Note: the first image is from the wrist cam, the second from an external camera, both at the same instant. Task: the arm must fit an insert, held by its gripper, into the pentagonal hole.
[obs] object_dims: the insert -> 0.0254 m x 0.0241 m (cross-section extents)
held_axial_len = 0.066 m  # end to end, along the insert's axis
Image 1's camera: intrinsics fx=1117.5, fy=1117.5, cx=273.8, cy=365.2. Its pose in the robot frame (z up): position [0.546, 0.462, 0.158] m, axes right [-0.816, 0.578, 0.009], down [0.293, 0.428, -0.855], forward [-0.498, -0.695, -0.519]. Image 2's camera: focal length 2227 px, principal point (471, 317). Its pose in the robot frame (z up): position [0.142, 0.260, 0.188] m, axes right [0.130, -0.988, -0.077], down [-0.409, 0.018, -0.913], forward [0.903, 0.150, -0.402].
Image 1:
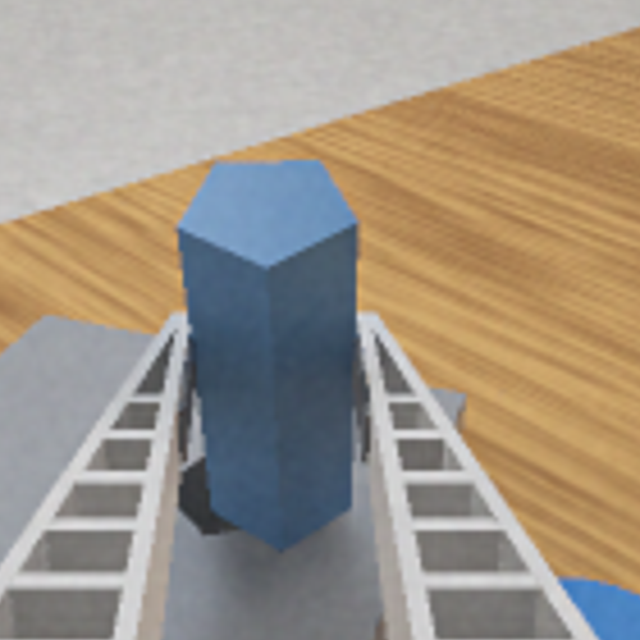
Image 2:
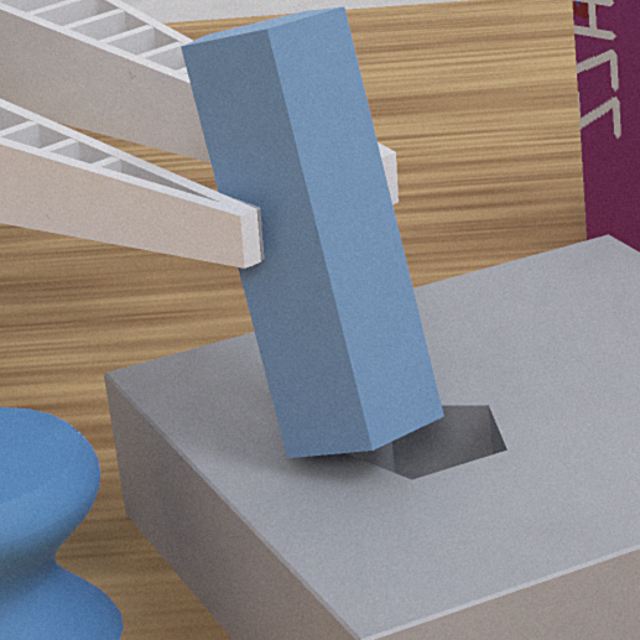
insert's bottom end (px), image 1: (281, 492)
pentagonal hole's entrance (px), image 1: (233, 490)
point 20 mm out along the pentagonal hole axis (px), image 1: (232, 401)
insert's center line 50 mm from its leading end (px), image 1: (271, 288)
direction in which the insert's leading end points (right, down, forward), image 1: [0.04, 0.70, 0.71]
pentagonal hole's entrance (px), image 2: (426, 437)
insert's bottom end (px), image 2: (363, 431)
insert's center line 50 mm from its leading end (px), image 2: (286, 124)
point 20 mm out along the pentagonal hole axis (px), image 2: (416, 323)
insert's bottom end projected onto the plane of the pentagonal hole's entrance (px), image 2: (365, 451)
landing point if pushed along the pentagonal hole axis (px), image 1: (281, 506)
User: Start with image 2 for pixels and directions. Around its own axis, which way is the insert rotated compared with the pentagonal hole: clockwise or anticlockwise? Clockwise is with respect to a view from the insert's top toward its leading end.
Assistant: anticlockwise
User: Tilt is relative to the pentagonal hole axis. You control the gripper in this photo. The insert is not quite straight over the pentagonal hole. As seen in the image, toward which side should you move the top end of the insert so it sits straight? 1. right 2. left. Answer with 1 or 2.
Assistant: 1
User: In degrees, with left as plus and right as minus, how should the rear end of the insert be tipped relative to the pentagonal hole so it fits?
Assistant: -7.8°
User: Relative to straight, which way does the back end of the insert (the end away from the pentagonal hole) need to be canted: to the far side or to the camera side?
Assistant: Camera side
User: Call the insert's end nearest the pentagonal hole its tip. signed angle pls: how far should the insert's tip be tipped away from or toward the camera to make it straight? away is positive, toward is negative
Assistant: +12.4°
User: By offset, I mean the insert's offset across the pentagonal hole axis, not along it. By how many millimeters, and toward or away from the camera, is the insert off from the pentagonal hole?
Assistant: 2 mm toward the camera.
